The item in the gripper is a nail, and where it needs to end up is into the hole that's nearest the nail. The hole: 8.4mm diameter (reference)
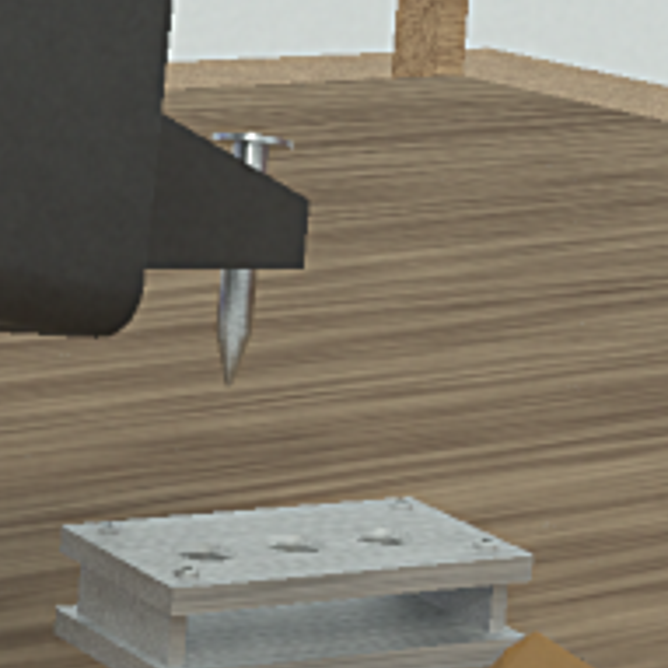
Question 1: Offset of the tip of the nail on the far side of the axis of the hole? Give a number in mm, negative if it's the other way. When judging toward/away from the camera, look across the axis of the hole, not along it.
2.2
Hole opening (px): (203, 551)
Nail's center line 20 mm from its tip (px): (240, 261)
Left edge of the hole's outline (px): (177, 549)
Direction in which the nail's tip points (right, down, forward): [-0.10, 0.98, -0.18]
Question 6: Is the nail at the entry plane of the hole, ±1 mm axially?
No
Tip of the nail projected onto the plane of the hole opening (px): (216, 548)
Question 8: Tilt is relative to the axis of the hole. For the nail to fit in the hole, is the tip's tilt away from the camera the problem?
No
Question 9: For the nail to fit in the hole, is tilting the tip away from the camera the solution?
Yes
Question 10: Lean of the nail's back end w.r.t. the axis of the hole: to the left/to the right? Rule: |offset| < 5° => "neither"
neither
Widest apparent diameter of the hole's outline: 52 px
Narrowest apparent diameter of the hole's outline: 14 px
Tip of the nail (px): (228, 386)
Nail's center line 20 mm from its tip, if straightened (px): (237, 263)
